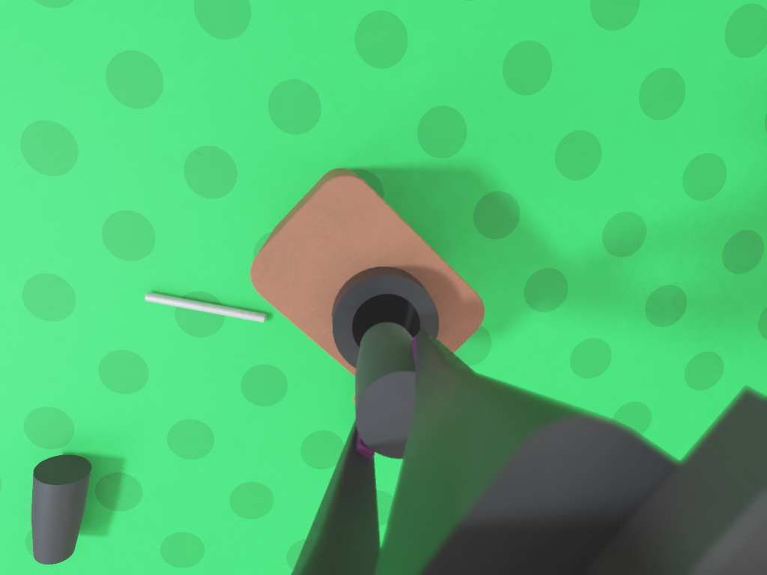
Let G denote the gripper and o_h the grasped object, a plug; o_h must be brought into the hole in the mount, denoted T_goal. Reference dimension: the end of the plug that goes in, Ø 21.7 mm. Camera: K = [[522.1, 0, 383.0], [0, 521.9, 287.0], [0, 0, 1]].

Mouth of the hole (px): (386, 326)
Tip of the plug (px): (386, 347)
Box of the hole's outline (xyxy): [352, 294, 420, 358]
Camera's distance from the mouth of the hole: 17.1 cm
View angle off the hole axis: 20°
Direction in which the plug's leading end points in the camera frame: [-0.08, -0.25, 0.96]
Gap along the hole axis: 5.0 mm
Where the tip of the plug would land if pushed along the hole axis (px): (384, 341)
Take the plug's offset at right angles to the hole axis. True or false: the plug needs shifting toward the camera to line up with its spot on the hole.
True
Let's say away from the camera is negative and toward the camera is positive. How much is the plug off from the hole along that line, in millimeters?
-4.8 mm
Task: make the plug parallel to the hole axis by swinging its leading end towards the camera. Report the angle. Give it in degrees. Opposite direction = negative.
1
